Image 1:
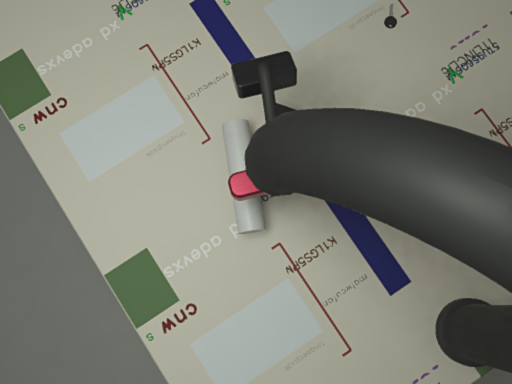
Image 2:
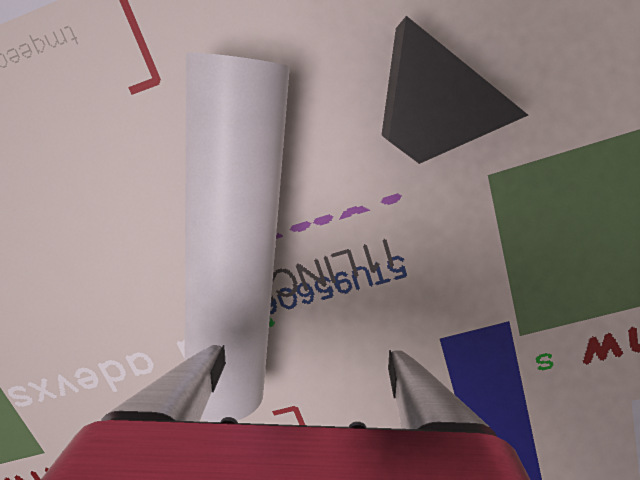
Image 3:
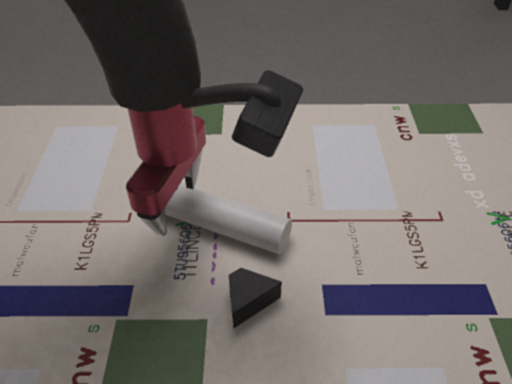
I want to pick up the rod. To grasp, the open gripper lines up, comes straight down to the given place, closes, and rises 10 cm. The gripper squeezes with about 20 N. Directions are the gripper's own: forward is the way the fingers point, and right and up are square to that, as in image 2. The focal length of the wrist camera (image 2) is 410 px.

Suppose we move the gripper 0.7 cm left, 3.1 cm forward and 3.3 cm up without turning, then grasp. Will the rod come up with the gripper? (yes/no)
no
